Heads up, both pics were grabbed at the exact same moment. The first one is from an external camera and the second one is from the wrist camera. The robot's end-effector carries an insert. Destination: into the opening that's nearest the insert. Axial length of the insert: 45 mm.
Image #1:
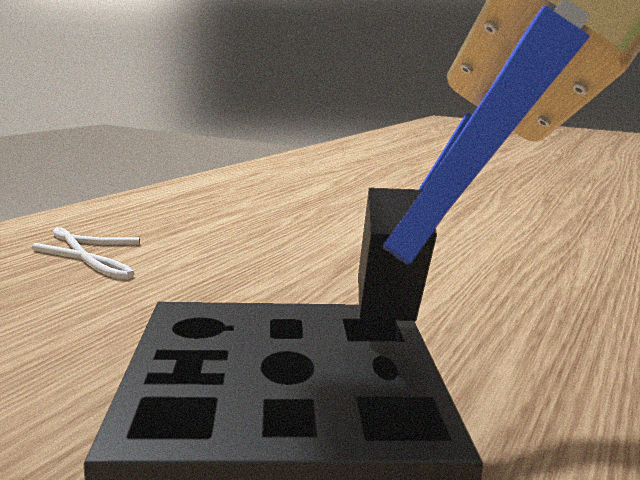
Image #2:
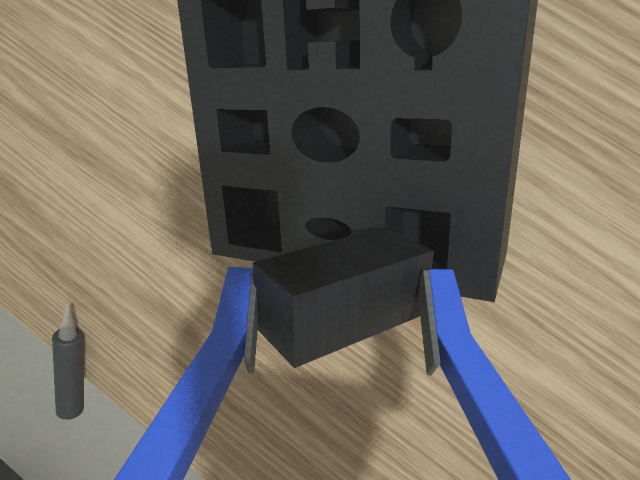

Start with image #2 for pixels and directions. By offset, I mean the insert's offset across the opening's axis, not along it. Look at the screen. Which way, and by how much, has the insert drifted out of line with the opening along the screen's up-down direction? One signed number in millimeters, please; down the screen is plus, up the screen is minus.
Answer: +4.3 mm

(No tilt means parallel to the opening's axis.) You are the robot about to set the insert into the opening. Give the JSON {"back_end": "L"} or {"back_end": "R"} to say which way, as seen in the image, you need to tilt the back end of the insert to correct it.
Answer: {"back_end": "R"}

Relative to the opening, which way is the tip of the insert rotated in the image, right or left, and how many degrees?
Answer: Right, 31.4 degrees

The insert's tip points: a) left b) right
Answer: b

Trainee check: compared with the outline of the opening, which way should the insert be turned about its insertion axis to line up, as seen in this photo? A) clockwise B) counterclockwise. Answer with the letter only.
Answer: B
